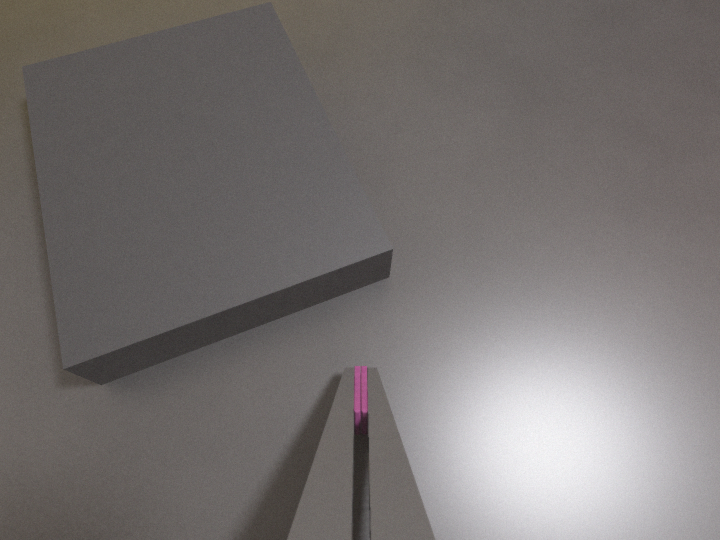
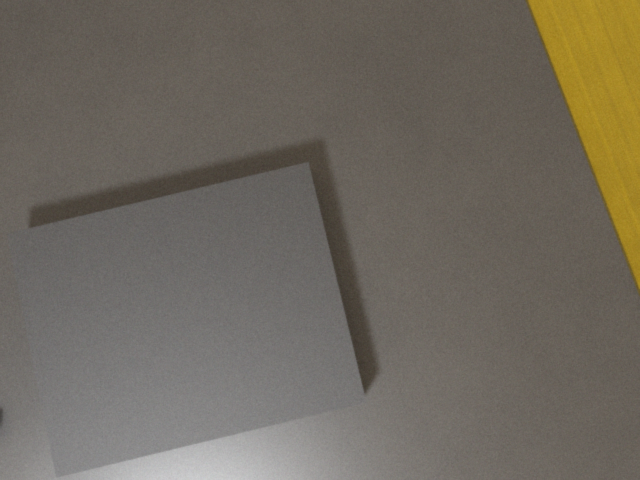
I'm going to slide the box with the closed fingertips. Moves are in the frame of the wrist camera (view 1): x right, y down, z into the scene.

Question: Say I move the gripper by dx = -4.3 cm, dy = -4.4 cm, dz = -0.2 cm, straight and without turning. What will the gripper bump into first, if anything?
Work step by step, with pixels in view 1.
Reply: Path of the gripper's tip: [360, 376] to [224, 235]
Height above the table: 0.4 cm to 2.6 cm
After 3.2 cm, a finger hits the box at [275, 294].
Answer: The box

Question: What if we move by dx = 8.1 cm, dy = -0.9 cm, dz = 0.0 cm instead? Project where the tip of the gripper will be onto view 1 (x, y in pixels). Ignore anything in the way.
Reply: [616, 346]
